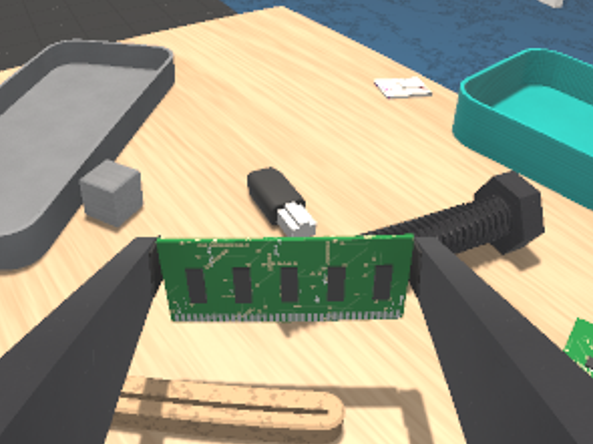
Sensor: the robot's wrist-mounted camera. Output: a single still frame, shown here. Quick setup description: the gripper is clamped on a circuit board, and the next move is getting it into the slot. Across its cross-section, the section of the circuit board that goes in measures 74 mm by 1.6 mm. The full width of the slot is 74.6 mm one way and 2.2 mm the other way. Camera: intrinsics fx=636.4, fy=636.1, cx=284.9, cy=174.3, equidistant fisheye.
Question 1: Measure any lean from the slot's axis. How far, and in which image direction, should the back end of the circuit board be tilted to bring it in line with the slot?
3.4° to the right
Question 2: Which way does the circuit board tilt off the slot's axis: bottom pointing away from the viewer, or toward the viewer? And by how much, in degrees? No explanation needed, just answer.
Toward, 0.5°
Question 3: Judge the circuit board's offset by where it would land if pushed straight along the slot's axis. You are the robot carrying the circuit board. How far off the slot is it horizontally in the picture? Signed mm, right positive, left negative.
+24.7 mm
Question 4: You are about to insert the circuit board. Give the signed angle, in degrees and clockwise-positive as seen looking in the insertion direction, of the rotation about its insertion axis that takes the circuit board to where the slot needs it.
+3.0°
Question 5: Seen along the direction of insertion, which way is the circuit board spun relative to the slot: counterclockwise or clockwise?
It's spun counterclockwise.
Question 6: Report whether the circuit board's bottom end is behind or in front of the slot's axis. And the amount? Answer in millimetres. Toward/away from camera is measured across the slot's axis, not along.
Behind, 20.5 mm
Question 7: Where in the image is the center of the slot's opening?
(209, 404)
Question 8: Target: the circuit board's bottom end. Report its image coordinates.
(287, 320)
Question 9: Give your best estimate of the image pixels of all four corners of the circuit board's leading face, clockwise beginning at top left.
(177, 319), (397, 315), (398, 319), (176, 322)
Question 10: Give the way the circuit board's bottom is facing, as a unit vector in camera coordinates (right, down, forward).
[0.02, 0.83, 0.55]
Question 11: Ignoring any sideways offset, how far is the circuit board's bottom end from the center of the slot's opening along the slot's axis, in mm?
17.2 mm
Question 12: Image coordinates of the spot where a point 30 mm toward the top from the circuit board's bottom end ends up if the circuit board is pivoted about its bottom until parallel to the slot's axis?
(291, 249)
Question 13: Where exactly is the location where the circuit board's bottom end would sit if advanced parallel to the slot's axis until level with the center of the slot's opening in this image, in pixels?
(285, 355)
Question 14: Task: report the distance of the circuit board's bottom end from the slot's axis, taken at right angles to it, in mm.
32.1 mm
